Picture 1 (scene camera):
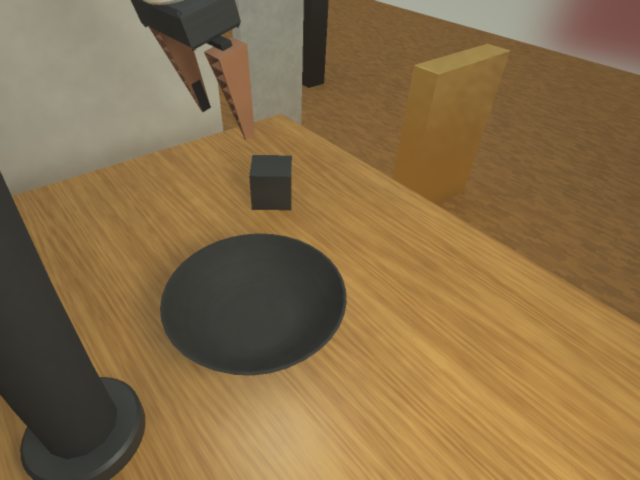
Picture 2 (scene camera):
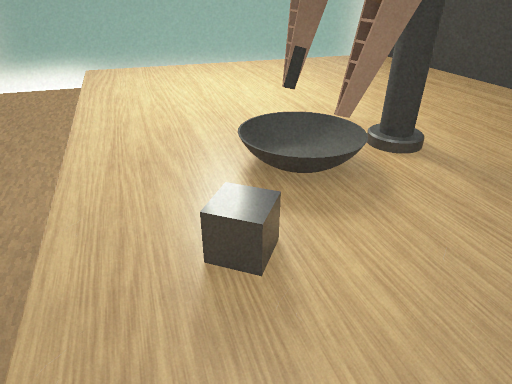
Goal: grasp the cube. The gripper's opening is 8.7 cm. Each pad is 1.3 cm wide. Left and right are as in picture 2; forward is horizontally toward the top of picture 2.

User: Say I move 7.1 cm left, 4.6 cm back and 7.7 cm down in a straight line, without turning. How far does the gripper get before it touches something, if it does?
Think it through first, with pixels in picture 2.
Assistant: Path of the gripper's tip: [311, 100] to [228, 204]
Height above the table: 14.3 cm to 6.6 cm
Nothing is in the way.
Answer: All the way
